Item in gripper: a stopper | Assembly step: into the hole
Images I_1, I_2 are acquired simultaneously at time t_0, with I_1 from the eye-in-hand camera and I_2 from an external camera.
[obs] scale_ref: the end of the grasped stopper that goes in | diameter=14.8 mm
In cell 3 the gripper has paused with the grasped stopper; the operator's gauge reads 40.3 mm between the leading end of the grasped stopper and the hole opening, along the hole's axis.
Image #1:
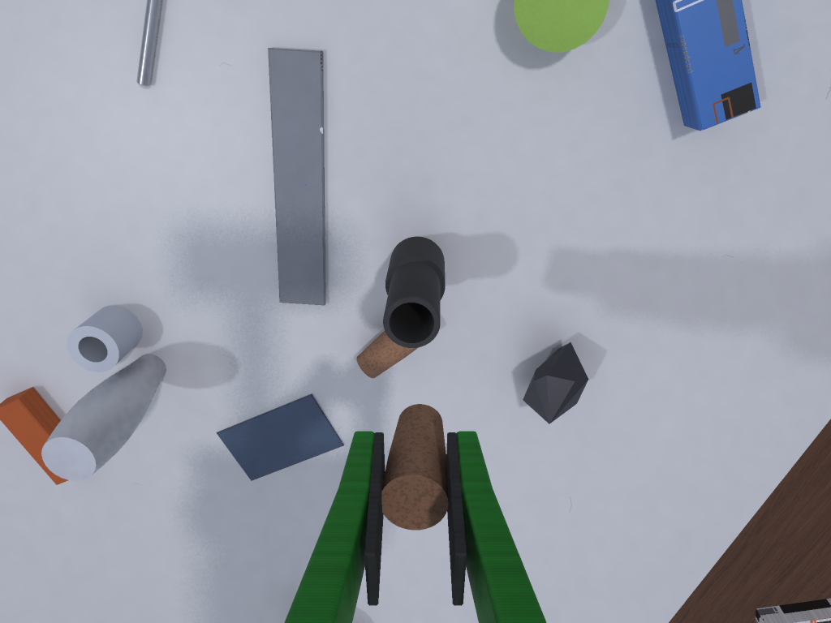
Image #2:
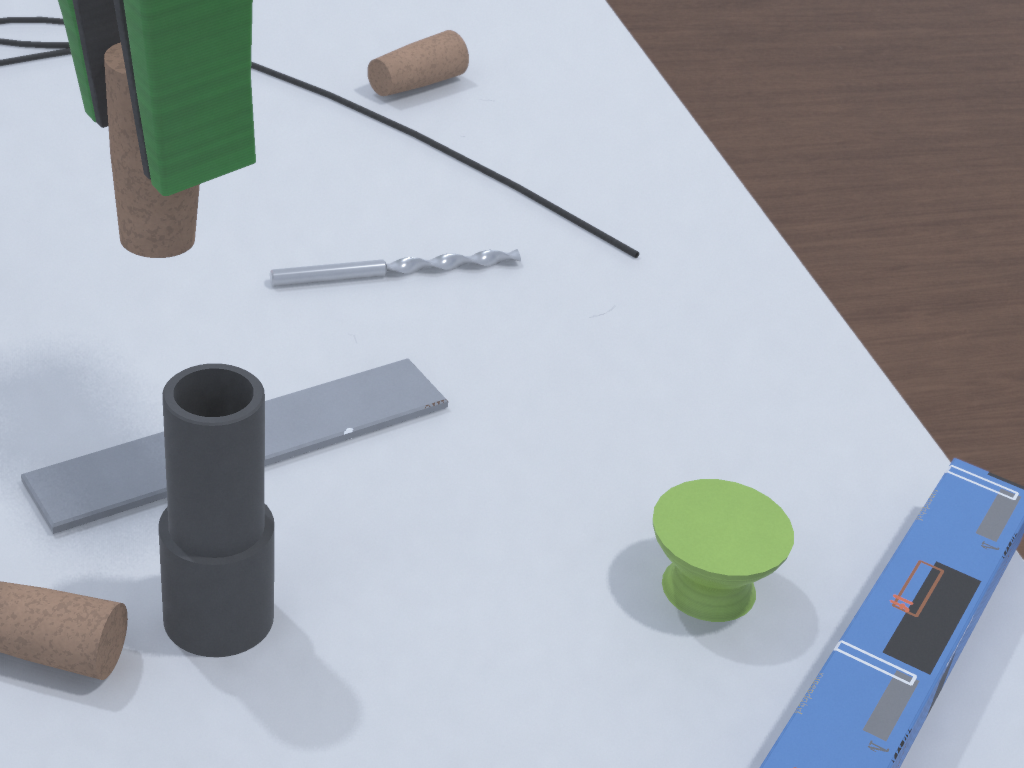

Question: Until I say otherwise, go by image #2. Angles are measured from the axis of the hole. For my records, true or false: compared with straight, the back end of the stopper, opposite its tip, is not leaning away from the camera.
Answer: False
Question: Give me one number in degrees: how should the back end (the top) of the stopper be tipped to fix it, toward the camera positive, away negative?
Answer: +1.9°
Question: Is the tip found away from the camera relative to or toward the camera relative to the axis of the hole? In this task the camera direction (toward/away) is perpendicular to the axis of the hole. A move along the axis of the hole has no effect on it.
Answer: Toward
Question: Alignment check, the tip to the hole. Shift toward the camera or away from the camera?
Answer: Away
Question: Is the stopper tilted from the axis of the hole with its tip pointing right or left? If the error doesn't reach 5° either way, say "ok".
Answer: ok
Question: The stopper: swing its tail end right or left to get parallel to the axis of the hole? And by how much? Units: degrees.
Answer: 1.6° left
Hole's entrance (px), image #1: [411, 323]
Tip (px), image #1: [420, 423]
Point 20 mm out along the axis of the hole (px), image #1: [408, 351]
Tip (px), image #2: [157, 239]
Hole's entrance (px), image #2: [213, 392]
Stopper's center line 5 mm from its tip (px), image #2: [157, 213]
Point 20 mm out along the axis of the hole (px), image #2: [211, 306]
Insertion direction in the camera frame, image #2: [-0.09, 0.79, 0.60]
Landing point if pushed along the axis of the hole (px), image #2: [166, 423]
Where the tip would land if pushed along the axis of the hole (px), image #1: [423, 354]
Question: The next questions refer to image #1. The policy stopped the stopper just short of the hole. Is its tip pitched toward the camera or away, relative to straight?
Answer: Its tip is pitched away from the camera.
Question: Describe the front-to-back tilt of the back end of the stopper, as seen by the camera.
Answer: Leaning toward the camera
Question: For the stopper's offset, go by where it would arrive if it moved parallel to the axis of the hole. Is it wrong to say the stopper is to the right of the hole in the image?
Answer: No
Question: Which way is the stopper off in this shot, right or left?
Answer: It's off to the right.
